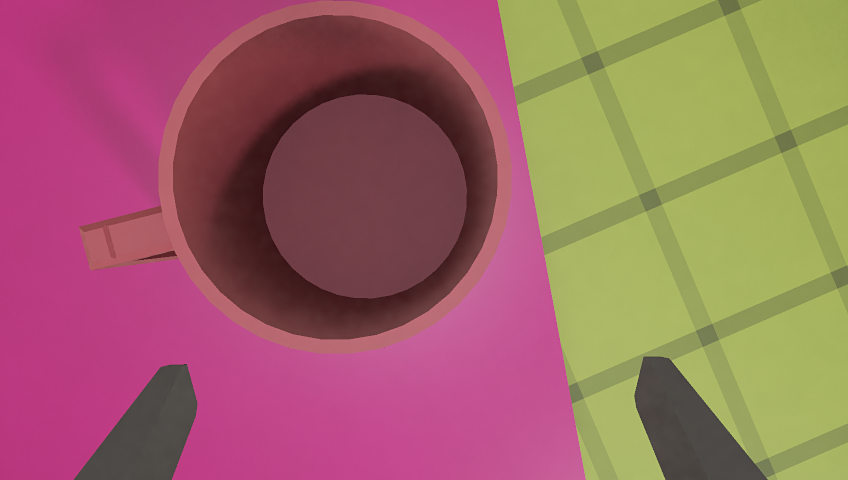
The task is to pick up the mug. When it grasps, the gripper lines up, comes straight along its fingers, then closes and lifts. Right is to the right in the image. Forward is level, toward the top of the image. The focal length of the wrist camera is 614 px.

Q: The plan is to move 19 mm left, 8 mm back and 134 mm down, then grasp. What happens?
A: A finger catches its edge, and pushes it aside.

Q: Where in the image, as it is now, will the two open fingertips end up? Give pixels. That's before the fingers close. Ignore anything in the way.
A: [269, 316] and [458, 313]

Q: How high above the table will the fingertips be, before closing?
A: 11 mm
